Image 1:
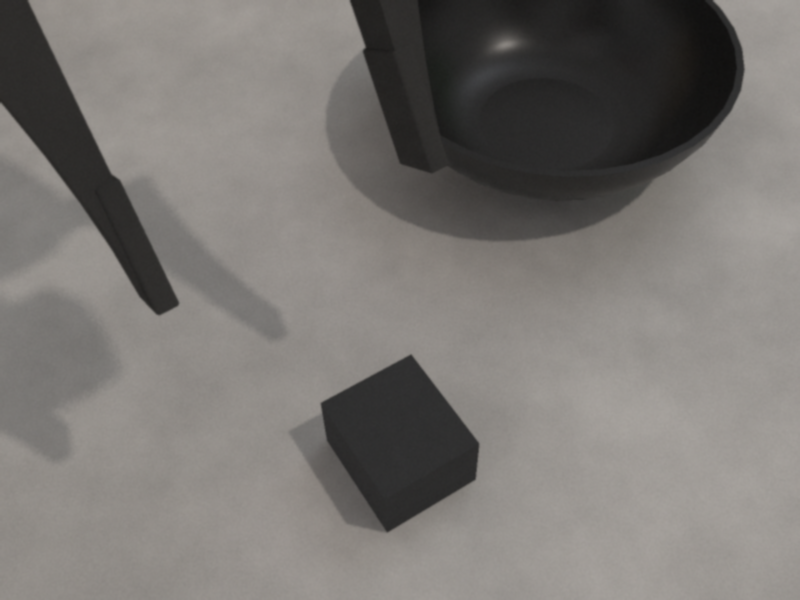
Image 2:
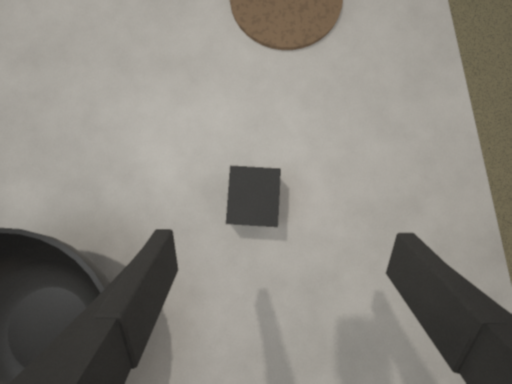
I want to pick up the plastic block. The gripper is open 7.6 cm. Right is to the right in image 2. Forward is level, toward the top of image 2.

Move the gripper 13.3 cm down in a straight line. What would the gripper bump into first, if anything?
The table
